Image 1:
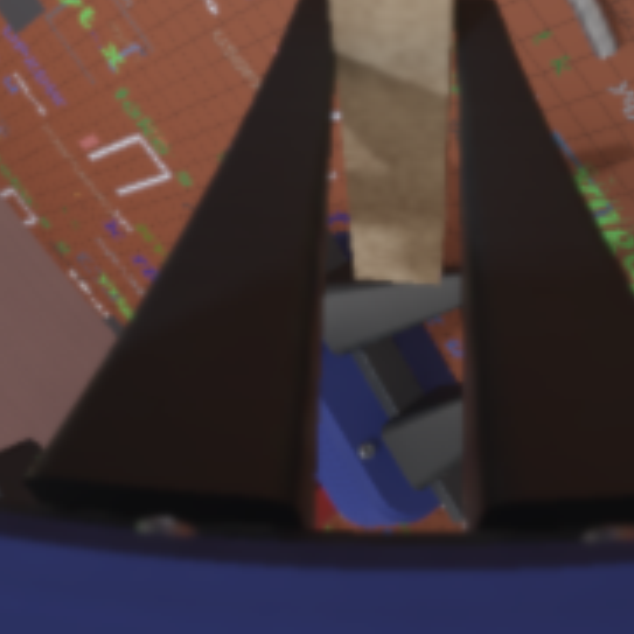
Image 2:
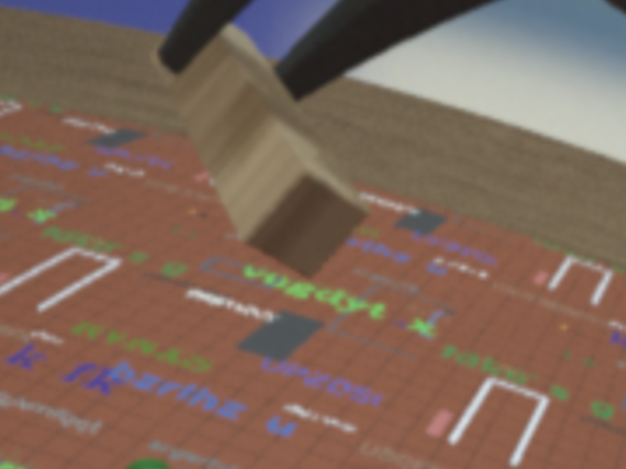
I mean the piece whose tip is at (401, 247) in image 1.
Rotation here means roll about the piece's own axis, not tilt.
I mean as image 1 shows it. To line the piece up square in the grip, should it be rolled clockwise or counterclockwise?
counterclockwise
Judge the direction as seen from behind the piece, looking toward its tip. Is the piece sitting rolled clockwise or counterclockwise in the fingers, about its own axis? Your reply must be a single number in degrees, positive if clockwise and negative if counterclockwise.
5.3
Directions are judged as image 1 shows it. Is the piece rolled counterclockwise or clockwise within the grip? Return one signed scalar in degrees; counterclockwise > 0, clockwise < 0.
-5.3
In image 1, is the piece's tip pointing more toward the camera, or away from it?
away
